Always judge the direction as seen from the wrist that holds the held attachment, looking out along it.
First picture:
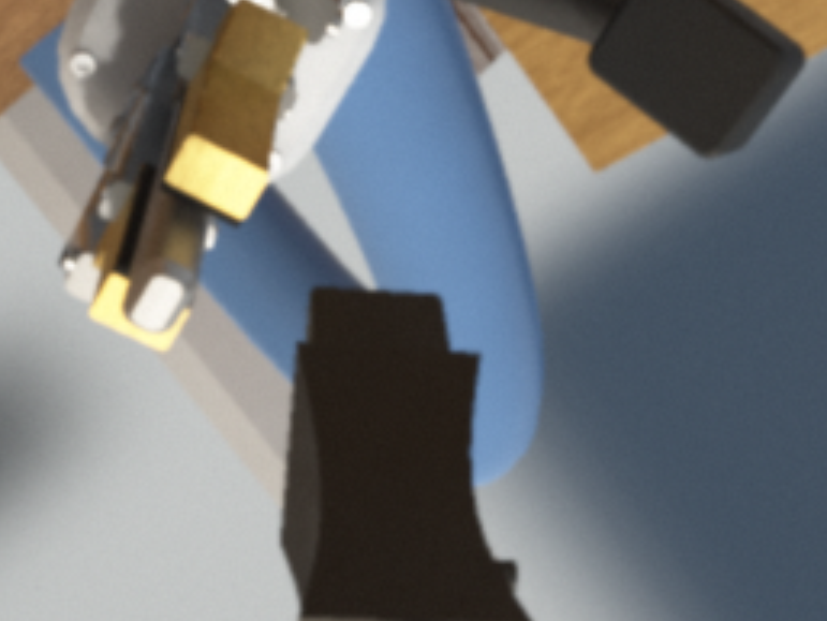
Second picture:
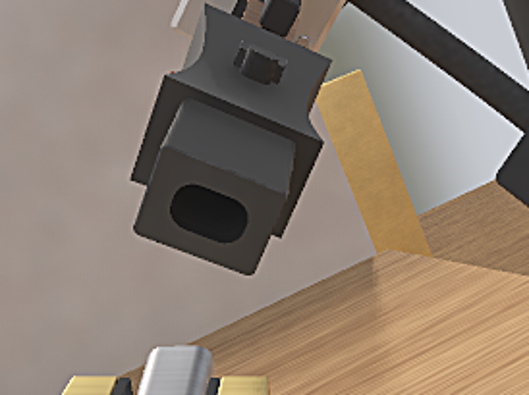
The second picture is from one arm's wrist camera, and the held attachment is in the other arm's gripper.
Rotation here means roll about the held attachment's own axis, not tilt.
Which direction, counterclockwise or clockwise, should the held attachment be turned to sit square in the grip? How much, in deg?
Counterclockwise, 6 degrees
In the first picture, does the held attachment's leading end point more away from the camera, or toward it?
Away
